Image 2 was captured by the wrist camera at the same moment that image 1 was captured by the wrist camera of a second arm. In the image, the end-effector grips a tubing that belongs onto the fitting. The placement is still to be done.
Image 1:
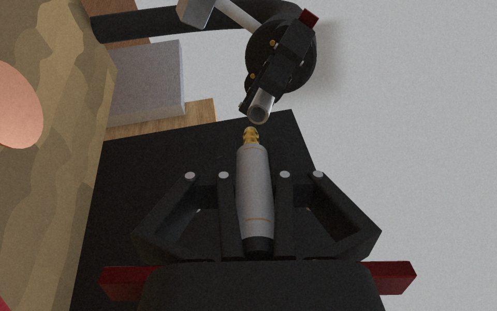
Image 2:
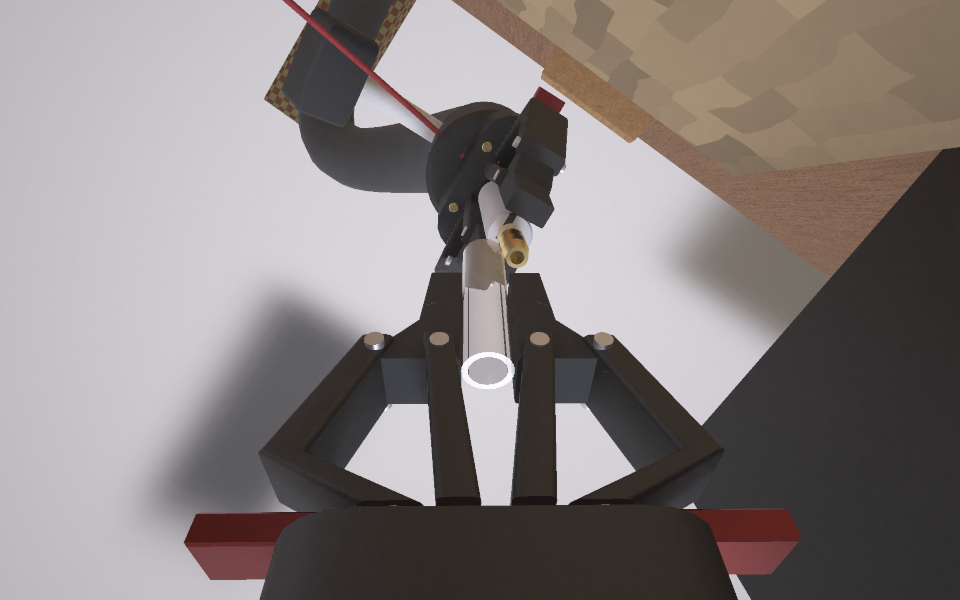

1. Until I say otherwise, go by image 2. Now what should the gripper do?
Swing the tubing's rear end 5° to the right and 13° toward the viewer, pivoting on its leading end. Move the tubing 10.6 mm to the right and 4.5 mm away from the viewer. Then slide it straight on.
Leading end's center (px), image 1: x=257, y=114
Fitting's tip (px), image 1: x=250, y=131
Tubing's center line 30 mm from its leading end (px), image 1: x=265, y=96
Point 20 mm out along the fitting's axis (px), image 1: x=249, y=115
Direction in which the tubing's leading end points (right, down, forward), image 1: [-0.20, 0.55, -0.81]
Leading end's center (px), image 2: x=483, y=255
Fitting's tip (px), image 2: x=517, y=257
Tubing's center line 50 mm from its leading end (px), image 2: x=487, y=367
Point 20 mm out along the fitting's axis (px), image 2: x=525, y=280
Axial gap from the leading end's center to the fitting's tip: 2.0 mm
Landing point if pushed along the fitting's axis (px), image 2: x=482, y=253
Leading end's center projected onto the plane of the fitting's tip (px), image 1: x=257, y=116
